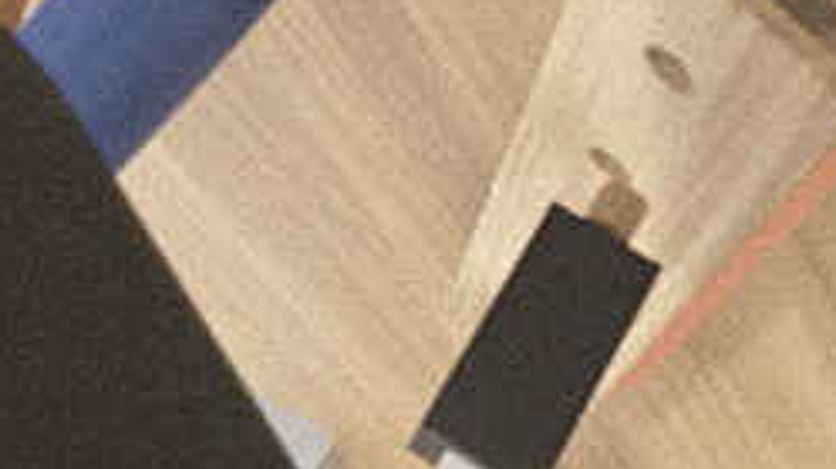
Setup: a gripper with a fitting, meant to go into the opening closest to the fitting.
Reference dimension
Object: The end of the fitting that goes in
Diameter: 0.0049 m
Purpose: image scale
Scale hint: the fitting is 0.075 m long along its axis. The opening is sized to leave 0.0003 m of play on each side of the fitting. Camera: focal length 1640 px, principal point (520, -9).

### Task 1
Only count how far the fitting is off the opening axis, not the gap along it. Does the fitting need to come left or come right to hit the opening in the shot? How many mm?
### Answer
Left, 5.2 mm

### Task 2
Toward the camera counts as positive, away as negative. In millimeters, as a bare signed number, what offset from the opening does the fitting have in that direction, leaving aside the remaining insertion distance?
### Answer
-6.2

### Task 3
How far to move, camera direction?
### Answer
6.2 mm toward the camera.

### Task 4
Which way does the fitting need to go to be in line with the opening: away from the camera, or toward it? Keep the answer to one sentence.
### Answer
It needs to go toward the camera.

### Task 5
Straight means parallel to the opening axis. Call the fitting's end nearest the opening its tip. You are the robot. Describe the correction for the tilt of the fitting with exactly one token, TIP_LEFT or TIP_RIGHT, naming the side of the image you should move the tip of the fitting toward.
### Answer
TIP_RIGHT

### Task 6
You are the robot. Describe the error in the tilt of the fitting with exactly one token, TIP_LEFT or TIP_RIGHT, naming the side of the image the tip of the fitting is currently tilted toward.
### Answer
TIP_LEFT

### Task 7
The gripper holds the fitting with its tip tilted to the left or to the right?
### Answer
The tip is tilted to the left.
